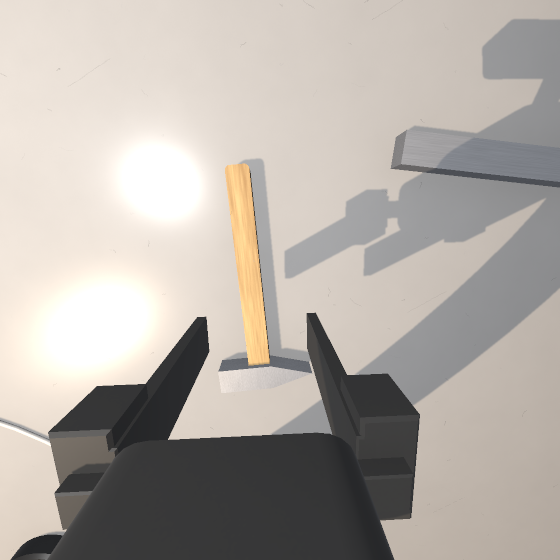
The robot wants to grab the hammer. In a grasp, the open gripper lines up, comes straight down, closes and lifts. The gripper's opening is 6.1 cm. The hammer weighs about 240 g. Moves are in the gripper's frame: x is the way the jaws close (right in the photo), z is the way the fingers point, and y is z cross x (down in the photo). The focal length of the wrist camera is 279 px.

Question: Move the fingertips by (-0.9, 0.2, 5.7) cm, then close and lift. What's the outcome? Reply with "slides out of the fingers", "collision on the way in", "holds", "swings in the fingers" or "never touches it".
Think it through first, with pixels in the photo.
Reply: Open fingertips: (212, 309) and (287, 307)
Their height above the table: 2.1 cm
Way in: clear.
Between the pads: nothing. They close 0.5 cm short of it.
Answer: never touches it
